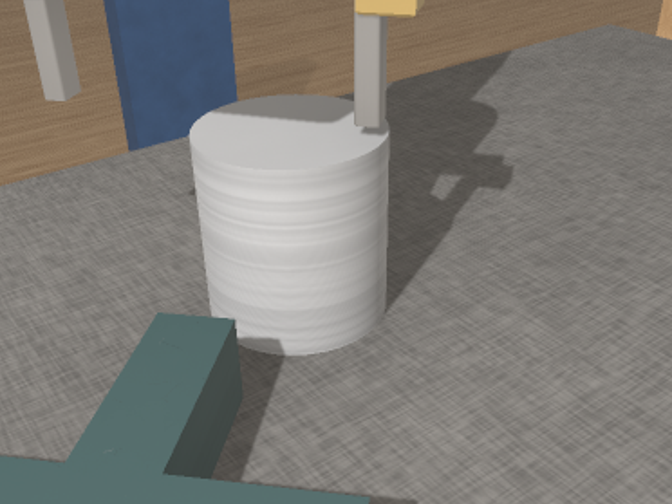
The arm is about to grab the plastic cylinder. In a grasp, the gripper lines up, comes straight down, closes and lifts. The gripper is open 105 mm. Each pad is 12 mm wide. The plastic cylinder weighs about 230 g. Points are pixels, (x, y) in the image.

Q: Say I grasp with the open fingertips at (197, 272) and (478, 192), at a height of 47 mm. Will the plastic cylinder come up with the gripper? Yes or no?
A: No
